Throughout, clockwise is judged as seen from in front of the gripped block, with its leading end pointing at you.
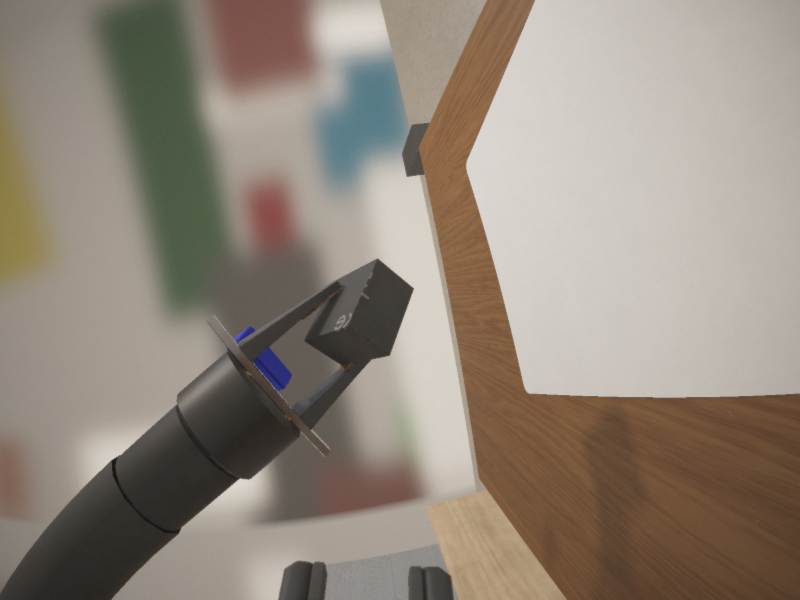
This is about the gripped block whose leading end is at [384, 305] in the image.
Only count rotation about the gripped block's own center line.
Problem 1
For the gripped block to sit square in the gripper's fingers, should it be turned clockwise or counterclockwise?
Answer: Clockwise
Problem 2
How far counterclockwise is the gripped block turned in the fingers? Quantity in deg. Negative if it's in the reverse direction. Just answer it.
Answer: 19
